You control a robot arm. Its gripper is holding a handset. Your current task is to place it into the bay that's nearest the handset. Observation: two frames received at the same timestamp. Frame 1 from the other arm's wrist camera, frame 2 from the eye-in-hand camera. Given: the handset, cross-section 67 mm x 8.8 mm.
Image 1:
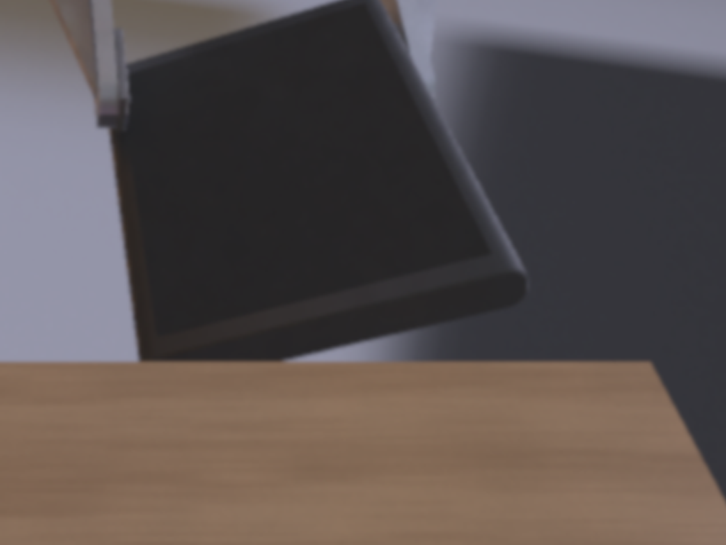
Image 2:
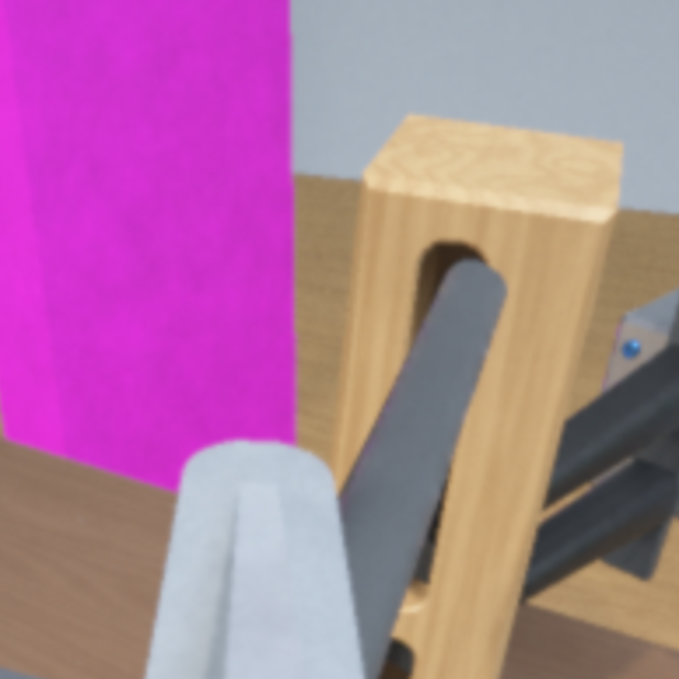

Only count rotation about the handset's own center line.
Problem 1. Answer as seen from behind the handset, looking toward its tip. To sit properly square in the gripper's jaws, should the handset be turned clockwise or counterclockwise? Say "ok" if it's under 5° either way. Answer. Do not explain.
counterclockwise

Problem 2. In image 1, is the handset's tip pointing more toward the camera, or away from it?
toward
